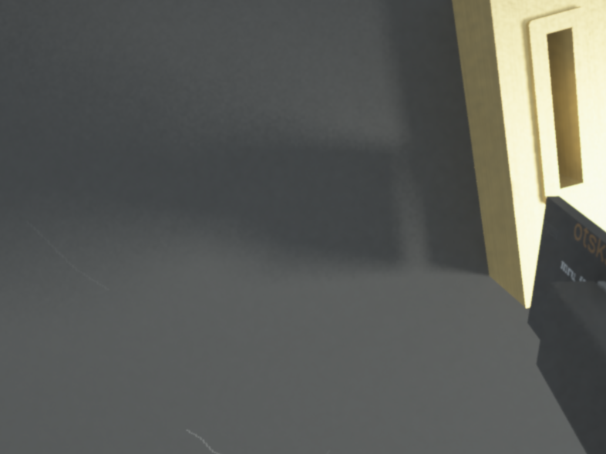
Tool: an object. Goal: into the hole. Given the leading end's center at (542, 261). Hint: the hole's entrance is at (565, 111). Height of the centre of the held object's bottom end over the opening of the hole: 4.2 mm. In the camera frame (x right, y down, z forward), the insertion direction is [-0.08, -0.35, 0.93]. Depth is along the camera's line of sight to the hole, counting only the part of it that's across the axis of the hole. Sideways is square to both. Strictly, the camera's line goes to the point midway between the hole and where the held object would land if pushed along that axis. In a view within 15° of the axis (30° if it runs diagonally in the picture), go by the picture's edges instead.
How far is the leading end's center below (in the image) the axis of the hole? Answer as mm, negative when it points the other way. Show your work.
Leading end at (542, 261), hole at (565, 111)
Gap along the axis ≈ 4.2 mm
Pushed straight in, it lands at (530, 253)
Its miss has a component of 144.1 px toward the bottom of the picture
Scale that way ≈ 6.08 px/mm
Offset = 144.1 / 6.08 = 23.7 mm
Answer: 23.7
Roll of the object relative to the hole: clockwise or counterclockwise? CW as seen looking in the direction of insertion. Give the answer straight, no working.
Clockwise
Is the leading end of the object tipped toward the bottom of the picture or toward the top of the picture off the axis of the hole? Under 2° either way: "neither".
Up
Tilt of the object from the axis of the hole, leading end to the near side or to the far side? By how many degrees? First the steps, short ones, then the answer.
If it were straight, the object would be seen about 34° from end-on
It's seen about 32° from end-on
Its tail end leans 34 - 32 = 2° to the near side, so its leading end points to the far side
Answer: Far side, 2°
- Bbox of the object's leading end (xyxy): [526, 195, 558, 322]
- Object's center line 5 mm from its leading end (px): (553, 273)
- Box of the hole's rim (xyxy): [546, 26, 583, 189]
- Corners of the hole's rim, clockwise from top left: (546, 33), (572, 26), (583, 183), (559, 189)
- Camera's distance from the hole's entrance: 12.2 cm
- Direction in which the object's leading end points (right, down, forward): [0.01, -0.41, 0.91]
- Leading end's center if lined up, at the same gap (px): (579, 114)
